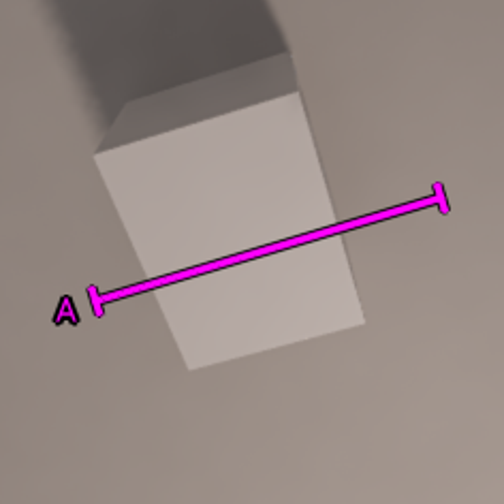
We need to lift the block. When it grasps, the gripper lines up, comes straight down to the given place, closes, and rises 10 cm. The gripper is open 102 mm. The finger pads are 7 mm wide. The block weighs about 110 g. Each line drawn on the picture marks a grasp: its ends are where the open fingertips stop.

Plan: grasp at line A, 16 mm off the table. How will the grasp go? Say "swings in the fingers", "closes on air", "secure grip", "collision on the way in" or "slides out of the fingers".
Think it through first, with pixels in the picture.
Open fingertips: (95, 301) and (441, 197)
Way in: clear.
The fingers overlap it by 29 mm from their tips.
Width at the pads: 46 mm
Once gripped, the pads press on it head-on.
Weight: about 110 g
Center of mass: (240, 207), 17 mm horizontally from the middle of where it's gripped
The pads can hold that.
Answer: secure grip
